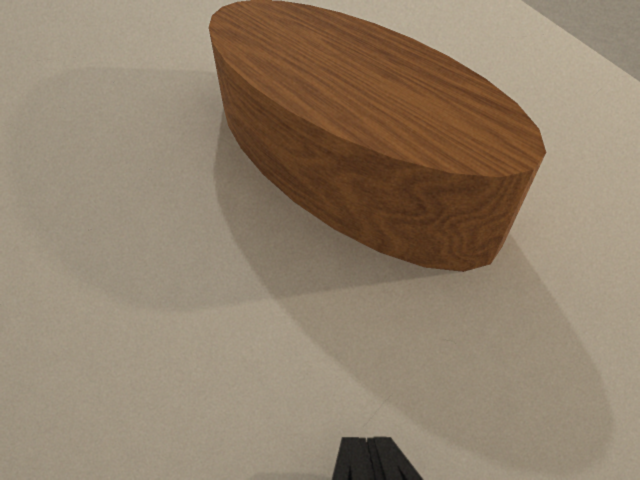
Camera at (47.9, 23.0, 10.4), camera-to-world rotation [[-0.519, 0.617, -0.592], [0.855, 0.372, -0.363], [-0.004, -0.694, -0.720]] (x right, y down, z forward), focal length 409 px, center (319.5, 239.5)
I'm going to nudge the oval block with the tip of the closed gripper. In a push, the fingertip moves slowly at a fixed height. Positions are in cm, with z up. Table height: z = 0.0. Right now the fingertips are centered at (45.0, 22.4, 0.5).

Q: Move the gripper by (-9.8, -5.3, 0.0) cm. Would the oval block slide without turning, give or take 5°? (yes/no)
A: no
